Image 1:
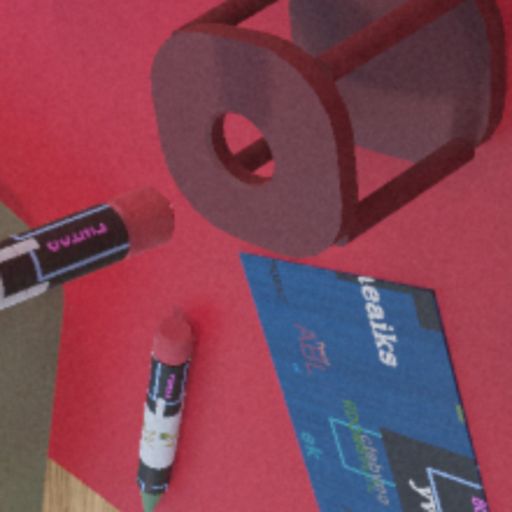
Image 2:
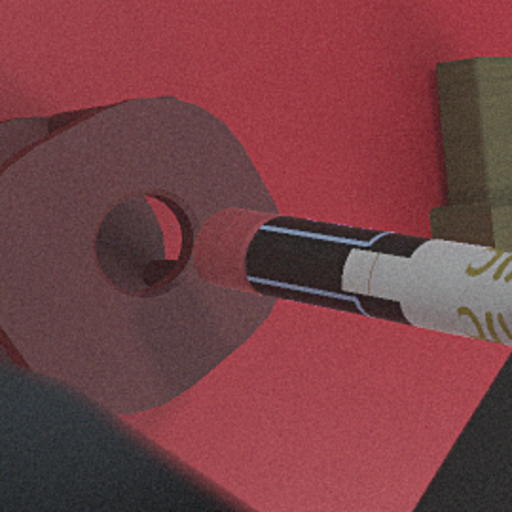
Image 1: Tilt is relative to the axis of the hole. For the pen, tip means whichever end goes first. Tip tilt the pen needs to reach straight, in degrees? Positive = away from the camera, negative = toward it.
-6°
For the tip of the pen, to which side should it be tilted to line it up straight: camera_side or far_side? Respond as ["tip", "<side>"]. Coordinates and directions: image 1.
["tip", "camera_side"]
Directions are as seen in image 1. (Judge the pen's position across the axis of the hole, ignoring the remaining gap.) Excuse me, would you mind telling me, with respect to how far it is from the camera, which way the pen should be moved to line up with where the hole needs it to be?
Farther from the camera
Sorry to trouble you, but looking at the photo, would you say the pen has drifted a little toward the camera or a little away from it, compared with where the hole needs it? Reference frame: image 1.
toward
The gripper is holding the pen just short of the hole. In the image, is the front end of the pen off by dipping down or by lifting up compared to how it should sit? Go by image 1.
down
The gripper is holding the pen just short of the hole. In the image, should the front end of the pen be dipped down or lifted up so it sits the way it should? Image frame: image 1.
up
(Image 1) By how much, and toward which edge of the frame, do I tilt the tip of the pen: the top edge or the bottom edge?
9° toward the top edge
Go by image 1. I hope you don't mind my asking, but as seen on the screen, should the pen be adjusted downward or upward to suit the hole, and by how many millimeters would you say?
Upward, 1.7 mm
